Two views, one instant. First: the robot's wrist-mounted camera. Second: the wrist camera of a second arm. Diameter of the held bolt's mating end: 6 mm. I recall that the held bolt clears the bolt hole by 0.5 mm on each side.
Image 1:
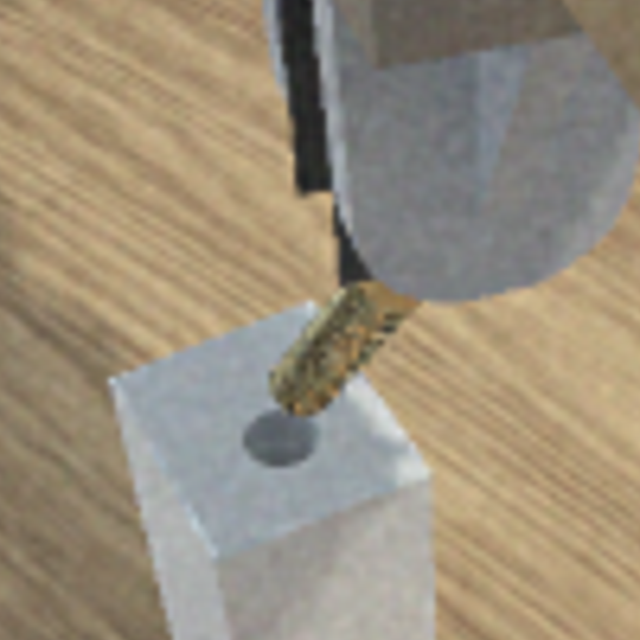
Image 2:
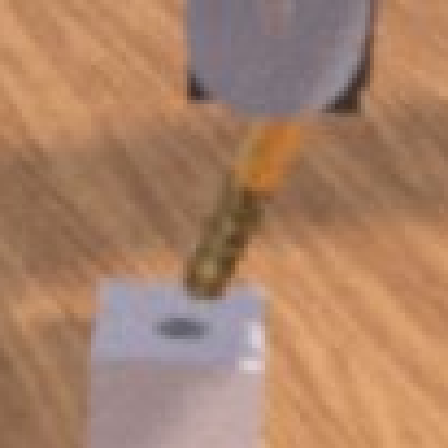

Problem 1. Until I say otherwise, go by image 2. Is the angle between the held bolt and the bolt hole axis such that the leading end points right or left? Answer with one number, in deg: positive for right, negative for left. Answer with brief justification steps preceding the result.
Leading end at [201, 286]
20 mm back along its center line: [255, 175]
If it were straight, that would be at [210, 132]
The difference has a component of 46.7 px right
At about 8.46 px/mm, that's 46.7 / 8.46 = 5.5 mm
Its rear end leans asin(5.5 / 20) = 16° that way, so its leading end points left
=> -16

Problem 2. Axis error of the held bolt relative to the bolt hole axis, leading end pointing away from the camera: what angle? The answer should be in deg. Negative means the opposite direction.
24
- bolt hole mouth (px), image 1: [281, 437]
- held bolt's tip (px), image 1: [298, 389]
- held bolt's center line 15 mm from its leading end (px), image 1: [365, 311]
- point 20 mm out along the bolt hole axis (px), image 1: [263, 283]
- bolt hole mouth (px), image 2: [183, 329]
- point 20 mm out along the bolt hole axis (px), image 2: [191, 178]
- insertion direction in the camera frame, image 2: [-0.01, 0.91, 0.42]
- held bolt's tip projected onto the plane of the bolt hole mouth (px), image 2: [198, 331]
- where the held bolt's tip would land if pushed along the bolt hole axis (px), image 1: [303, 433]
